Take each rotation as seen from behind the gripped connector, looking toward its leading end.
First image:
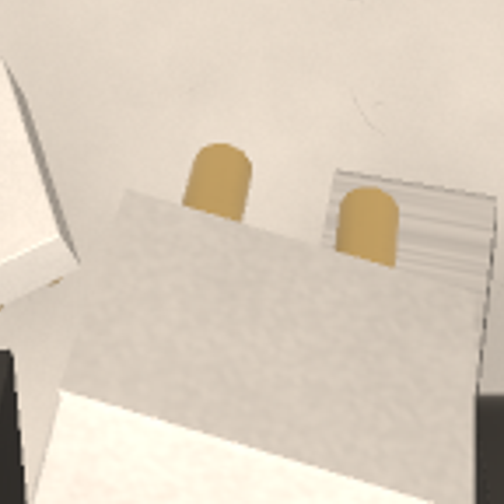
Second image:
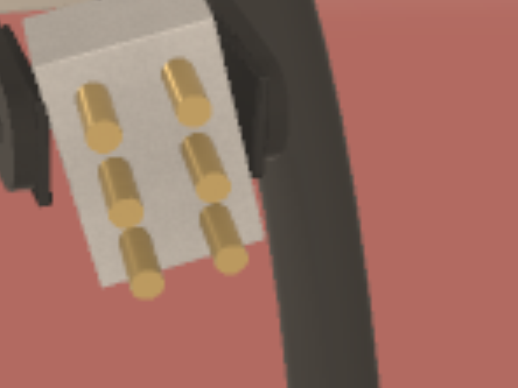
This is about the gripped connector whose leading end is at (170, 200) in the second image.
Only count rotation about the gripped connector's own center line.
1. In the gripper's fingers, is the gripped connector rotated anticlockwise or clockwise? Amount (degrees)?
Clockwise, 14.5°
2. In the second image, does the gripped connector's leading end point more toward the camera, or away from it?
Toward
